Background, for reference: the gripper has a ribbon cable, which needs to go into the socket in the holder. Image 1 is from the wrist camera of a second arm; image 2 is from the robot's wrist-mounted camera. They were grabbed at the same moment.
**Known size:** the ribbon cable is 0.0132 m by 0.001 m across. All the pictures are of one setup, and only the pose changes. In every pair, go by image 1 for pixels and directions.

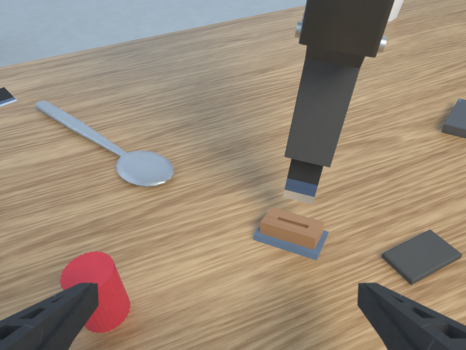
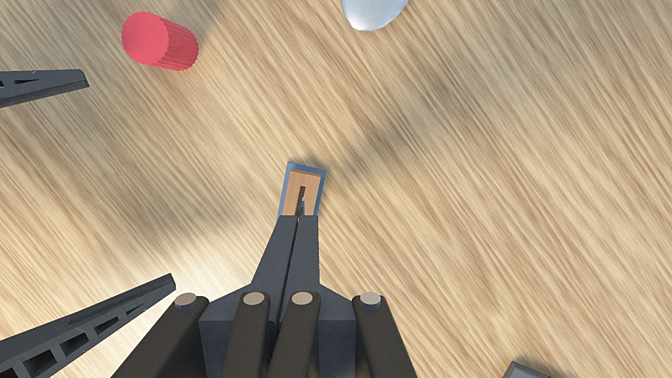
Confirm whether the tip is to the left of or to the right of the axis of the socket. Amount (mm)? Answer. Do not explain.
right, 1 mm

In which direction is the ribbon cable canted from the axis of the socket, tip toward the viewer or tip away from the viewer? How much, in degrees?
away, 3°
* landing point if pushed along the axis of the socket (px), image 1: (295, 219)
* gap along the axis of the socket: 10 mm

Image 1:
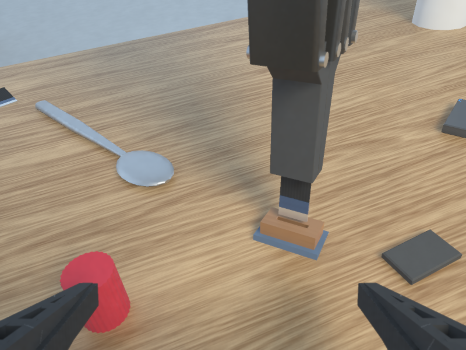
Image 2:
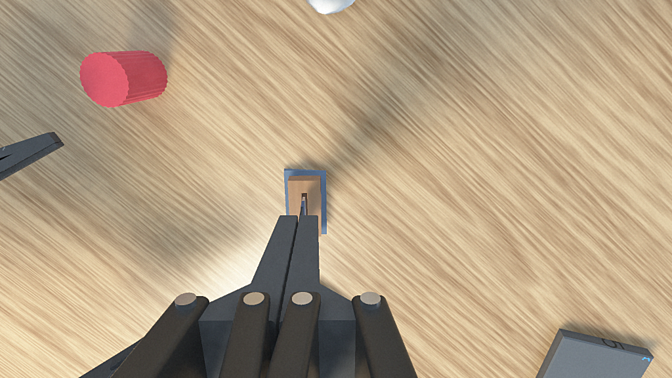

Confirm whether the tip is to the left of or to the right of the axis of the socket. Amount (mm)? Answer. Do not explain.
0 mm

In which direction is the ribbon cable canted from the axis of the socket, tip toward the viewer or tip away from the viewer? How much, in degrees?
0°
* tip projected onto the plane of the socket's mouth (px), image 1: (292, 221)
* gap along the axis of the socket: 2 mm

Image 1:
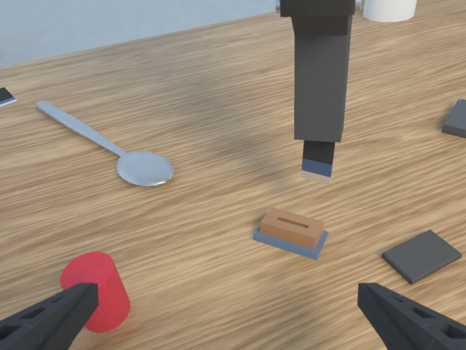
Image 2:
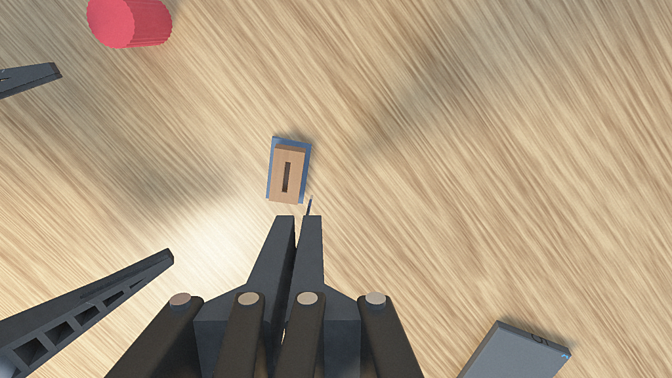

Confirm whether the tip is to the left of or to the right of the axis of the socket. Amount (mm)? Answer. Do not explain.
right, 8 mm

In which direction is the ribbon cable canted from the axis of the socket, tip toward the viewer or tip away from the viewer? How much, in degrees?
away, 3°
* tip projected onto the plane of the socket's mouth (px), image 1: (311, 211)
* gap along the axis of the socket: 16 mm

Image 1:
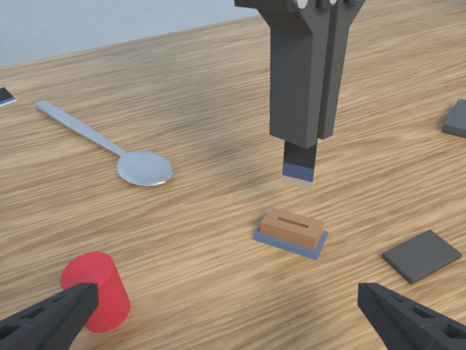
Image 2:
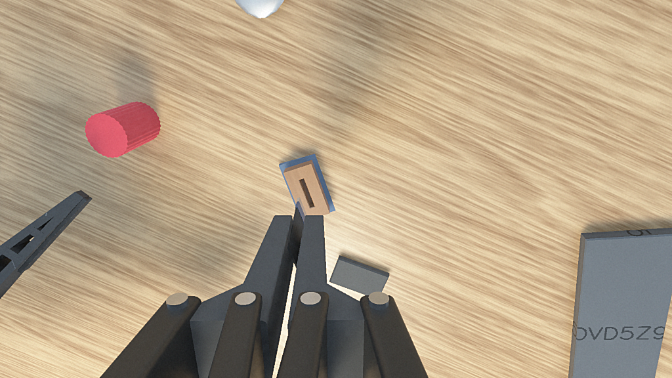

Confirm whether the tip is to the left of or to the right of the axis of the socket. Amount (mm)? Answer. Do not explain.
right, 1 mm

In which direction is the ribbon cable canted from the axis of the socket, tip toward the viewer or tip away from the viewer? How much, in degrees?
0°
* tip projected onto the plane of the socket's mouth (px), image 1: (293, 222)
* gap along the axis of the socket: 19 mm

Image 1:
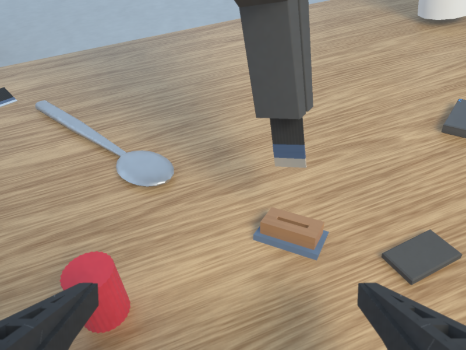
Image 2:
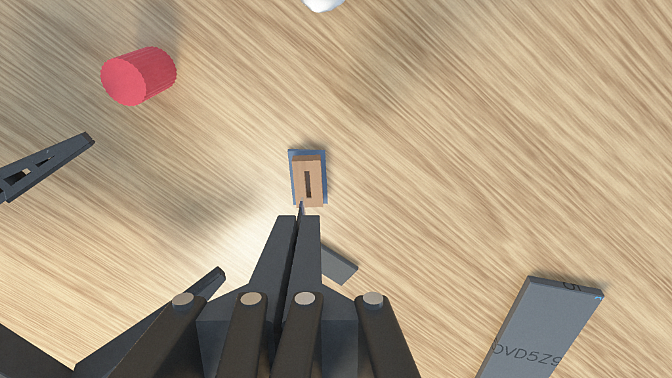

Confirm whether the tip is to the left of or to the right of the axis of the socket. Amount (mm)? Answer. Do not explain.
left, 3 mm

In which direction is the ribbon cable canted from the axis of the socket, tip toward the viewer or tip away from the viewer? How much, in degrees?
toward, 2°
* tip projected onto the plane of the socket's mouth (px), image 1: (286, 220)
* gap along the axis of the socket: 27 mm

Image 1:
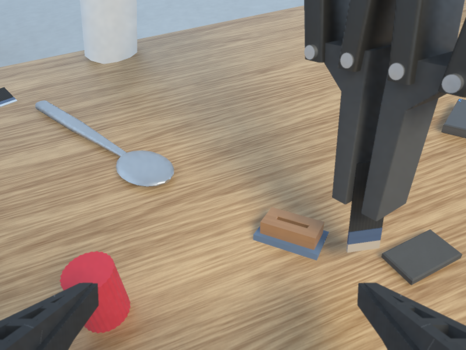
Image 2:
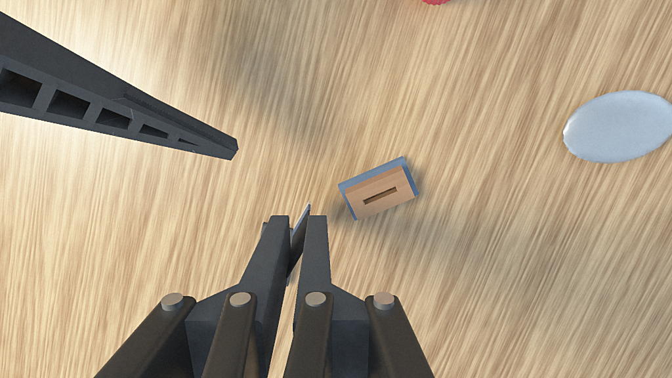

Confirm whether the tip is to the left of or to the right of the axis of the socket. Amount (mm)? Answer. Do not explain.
right, 30 mm
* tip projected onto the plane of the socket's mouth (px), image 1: (362, 253)
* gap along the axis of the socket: 2 mm
